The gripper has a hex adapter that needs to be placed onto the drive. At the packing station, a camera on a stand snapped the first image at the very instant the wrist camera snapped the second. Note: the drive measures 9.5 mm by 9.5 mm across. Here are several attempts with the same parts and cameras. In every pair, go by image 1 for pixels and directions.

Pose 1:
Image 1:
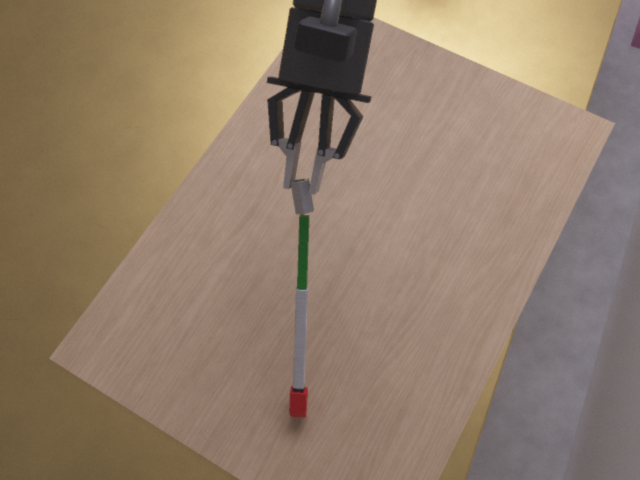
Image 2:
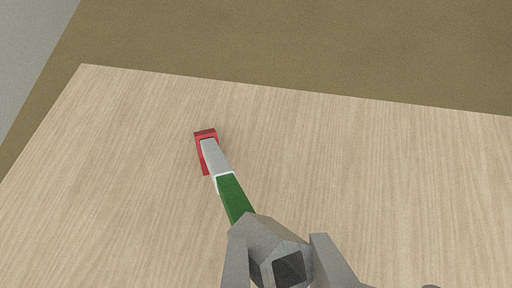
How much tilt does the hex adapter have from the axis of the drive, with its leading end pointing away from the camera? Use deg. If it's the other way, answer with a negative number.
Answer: 0

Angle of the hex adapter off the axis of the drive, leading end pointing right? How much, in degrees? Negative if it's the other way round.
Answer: +11

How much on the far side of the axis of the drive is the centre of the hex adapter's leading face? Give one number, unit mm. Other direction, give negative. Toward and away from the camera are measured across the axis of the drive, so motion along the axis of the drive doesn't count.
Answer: -1.9

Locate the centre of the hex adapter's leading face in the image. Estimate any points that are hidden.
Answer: [304, 212]

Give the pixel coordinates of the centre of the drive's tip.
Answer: [304, 215]

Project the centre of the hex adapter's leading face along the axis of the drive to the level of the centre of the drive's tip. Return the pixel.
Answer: [304, 216]

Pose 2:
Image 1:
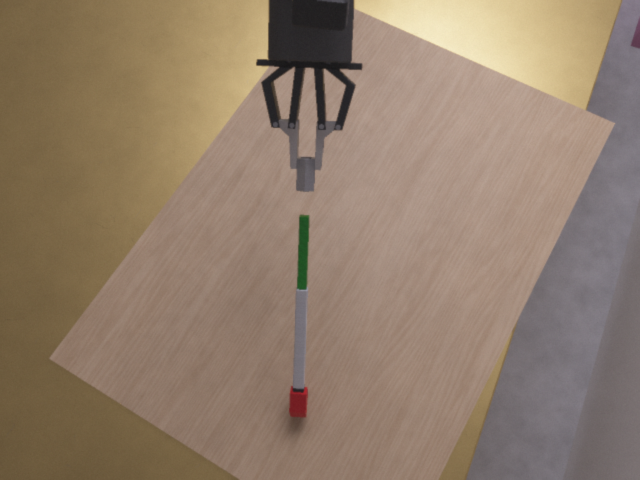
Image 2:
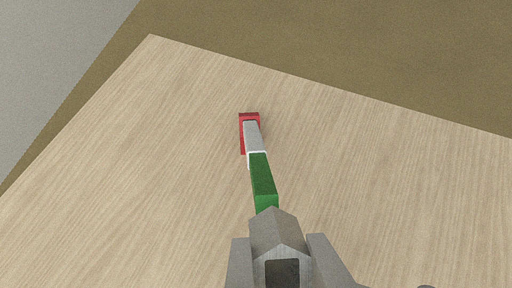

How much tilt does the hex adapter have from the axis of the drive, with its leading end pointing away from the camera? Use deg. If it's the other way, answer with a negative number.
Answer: 0

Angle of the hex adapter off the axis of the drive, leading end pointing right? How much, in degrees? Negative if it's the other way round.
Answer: 0

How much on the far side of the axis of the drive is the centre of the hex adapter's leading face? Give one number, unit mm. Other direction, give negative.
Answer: 0.0

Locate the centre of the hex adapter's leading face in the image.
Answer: [305, 190]

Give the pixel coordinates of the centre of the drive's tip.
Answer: [304, 215]

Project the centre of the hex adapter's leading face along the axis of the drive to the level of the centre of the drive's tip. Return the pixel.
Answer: [304, 215]

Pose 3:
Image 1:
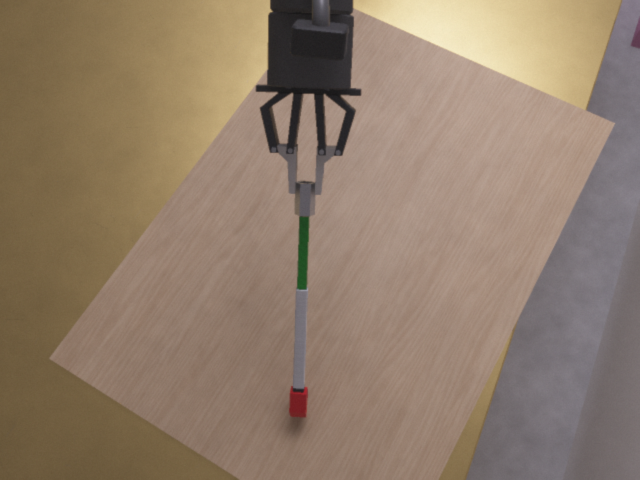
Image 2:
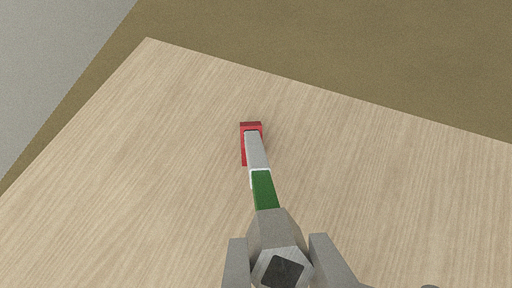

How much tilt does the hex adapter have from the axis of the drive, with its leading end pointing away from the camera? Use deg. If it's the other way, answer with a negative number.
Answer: 0

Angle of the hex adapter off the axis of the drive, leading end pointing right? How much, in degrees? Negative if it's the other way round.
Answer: 0

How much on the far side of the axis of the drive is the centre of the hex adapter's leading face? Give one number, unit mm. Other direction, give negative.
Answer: -4.0

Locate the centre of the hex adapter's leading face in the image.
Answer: [304, 214]

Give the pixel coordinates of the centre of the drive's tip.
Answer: [304, 215]

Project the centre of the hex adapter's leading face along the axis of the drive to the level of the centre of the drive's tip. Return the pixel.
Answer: [304, 216]

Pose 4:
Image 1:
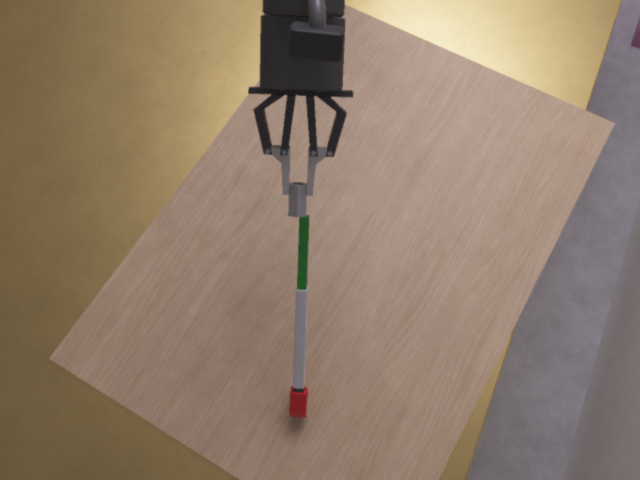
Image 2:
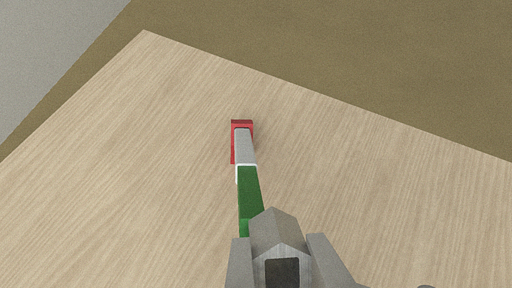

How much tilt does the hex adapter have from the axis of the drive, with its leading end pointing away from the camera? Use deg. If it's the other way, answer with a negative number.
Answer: +1

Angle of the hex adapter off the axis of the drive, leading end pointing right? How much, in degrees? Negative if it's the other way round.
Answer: 0

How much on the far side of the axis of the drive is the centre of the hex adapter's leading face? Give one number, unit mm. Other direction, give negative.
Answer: +0.6

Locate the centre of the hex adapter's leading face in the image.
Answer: [297, 215]

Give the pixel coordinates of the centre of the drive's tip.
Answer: [304, 215]

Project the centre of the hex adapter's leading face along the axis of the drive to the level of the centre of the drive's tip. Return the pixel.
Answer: [297, 215]

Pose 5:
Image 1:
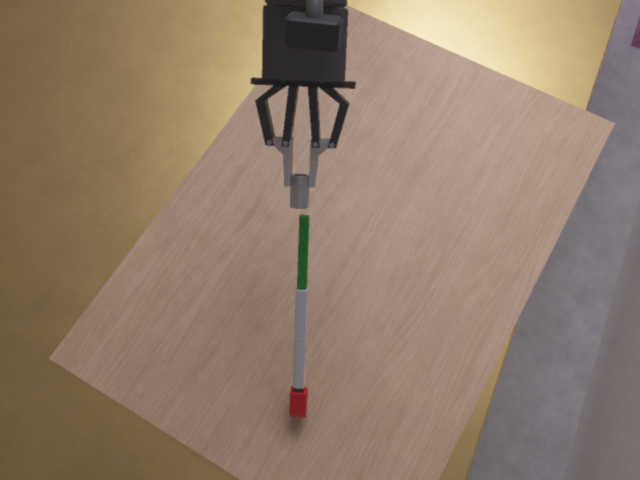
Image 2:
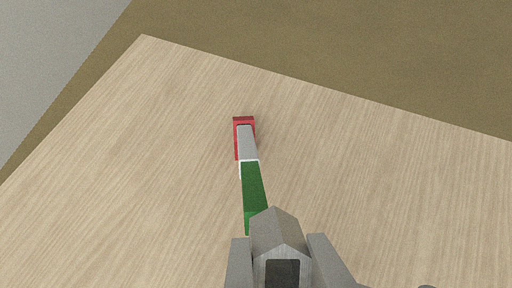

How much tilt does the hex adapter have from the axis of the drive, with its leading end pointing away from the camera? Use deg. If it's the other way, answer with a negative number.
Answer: 0

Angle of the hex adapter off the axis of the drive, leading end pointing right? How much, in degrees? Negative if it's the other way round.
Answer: 0

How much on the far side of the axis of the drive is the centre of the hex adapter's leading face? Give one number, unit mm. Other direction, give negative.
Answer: 0.0

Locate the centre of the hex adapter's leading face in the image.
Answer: [299, 207]

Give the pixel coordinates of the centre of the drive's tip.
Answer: [304, 215]

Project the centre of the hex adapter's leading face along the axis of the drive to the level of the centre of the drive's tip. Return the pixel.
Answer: [299, 215]
